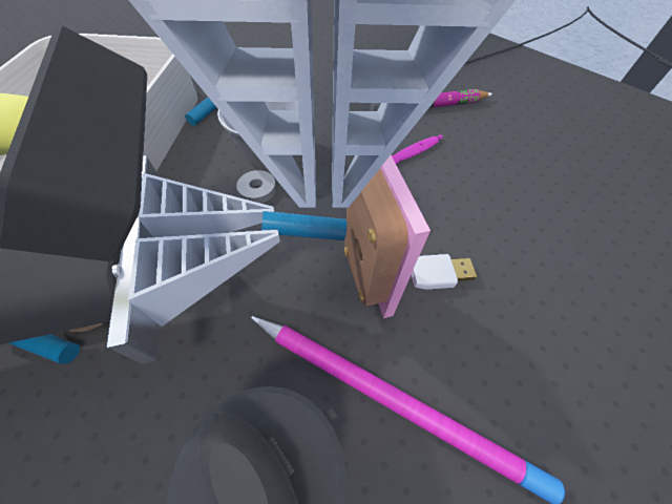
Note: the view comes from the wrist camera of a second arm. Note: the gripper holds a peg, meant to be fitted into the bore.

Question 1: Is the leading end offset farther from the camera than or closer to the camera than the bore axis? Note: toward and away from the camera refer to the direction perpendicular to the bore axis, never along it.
Farther

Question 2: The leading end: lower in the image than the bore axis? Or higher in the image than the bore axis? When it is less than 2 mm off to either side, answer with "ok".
Higher

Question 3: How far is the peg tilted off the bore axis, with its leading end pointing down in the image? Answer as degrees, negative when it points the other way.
16
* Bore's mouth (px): [358, 250]
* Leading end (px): [344, 230]
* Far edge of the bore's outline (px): [356, 250]
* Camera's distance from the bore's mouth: 13.8 cm
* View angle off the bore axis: 78°
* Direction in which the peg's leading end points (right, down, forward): [0.98, 0.08, 0.20]
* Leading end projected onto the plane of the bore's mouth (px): [351, 228]
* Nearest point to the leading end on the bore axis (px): [350, 252]
